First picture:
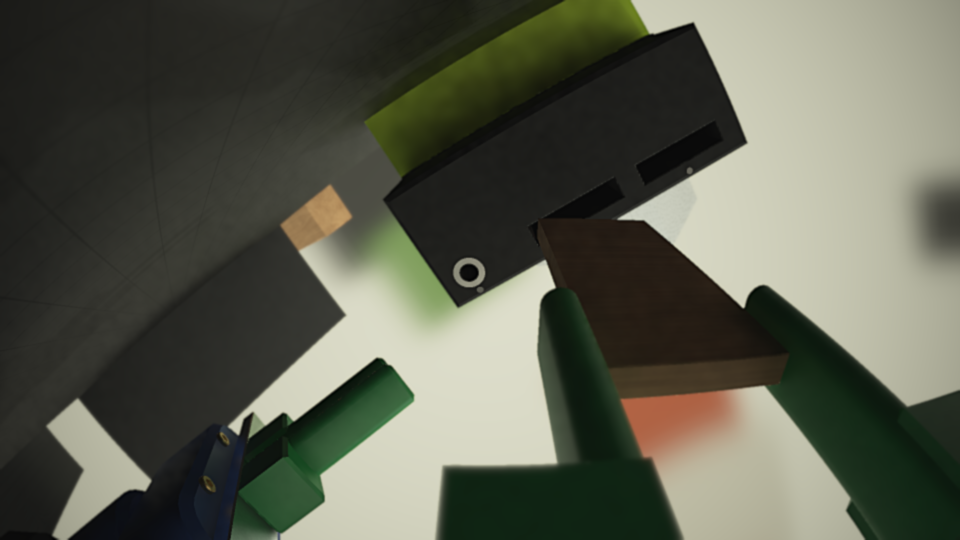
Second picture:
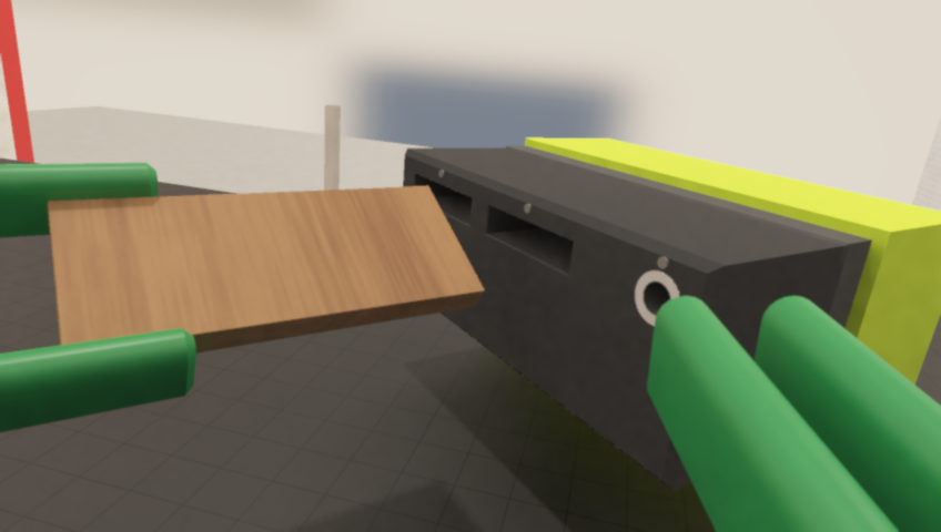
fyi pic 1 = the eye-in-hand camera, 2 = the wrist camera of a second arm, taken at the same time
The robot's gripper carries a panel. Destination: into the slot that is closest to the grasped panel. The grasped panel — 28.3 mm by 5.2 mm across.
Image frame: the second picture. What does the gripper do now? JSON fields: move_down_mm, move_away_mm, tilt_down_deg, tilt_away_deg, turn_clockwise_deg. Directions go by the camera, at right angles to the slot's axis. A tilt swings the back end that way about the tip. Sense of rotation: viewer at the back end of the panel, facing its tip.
{"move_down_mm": 0.2, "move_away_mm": -0.5, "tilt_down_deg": 0, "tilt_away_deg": 0, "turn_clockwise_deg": -31}
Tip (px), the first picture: (591, 228)
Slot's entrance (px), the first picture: (576, 211)
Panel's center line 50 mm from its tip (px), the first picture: (658, 318)
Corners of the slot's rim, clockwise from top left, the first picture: (527, 227), (614, 177), (624, 196), (538, 245)
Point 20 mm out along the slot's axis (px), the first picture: (591, 231)
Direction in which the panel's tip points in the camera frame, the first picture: [0.00, -0.36, 0.93]
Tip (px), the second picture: (451, 243)
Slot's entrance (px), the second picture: (525, 237)
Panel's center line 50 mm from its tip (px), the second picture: (183, 270)
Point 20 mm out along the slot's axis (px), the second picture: (445, 245)
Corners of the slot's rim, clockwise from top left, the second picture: (488, 205), (572, 242), (567, 274), (485, 233)
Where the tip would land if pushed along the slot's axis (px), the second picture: (523, 236)
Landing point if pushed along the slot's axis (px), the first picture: (577, 210)
